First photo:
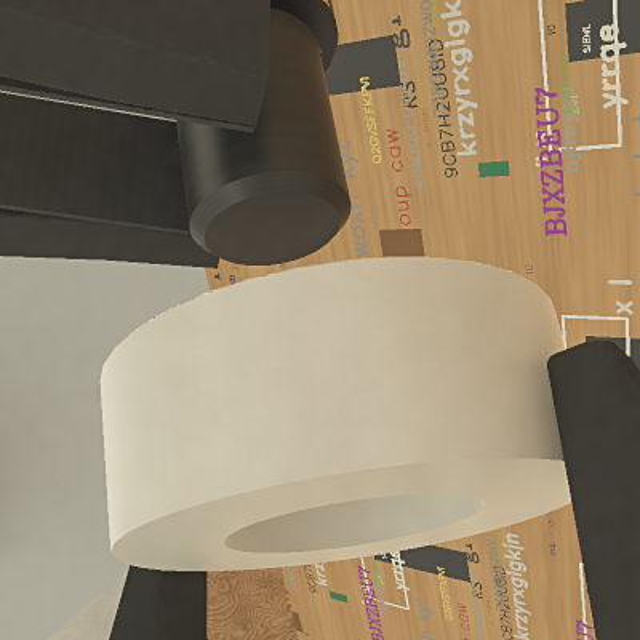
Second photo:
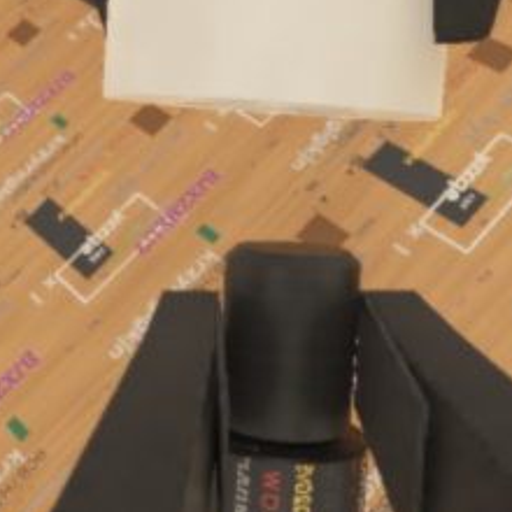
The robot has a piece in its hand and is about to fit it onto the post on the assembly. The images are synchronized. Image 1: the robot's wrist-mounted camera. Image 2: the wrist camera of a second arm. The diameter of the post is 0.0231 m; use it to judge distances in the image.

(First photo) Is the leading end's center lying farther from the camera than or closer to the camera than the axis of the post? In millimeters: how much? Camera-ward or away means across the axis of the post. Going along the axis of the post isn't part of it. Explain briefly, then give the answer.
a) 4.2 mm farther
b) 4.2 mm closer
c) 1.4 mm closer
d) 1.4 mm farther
The first photo: leading end at (328, 366), post at (272, 231)
The second photo: leading end at (269, 109), post at (293, 247)
Let g be the gap along the axis, d the offset away from the first photo's camera, and s the offset to the right in the first photo
s ≈ 4.2 mm
In the first photo it looks 17.6 mm out along the axis: 0.86 g + 0.51 d - 0.01 s = 17.6
In the second photo it looks -5.6 mm across the axis (right is positive): 0.9 d - 0.43 s = -5.6
Solving: g = 23.0 mm, d = -4.2 mm
Answer: b

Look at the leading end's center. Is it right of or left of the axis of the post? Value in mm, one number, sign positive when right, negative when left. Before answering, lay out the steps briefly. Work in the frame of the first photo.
Leading end at (328, 366), post at (272, 231)
Gap along the axis ≈ 23.0 mm
Pushed straight on, it lands at (300, 210)
Its miss has a component of 30.4 px right
Scale that way ≈ 7.22 px/mm
Offset = 30.4 / 7.22 = 4.2 mm
Answer: 4.2

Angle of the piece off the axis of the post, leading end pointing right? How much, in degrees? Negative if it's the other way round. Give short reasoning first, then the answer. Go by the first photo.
Leading end at (328, 366)
20 mm back along its center line: (353, 522)
If it were straight, that would be at (356, 521)
The difference has a component of 2.9 px left
At about 8.46 px/mm, that's 2.9 / 8.46 = 0.3 mm
Its rear end leans asin(0.3 / 20) = 1° that way, so its leading end points right
Answer: 1
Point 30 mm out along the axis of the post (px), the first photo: (306, 433)
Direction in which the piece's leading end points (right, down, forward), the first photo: [-0.14, -0.93, 0.34]
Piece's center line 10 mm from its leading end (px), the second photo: (273, 49)
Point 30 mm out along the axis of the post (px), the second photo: (305, 68)
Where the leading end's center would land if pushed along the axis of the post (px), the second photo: (260, 243)

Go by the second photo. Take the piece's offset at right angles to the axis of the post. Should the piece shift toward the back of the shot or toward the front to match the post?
Toward the front

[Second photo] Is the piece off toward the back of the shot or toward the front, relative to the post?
Toward the back

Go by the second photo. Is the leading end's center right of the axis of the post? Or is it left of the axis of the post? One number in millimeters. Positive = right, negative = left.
-5.6

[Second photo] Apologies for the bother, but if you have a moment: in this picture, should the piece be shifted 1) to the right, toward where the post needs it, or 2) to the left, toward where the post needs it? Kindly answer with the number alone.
1
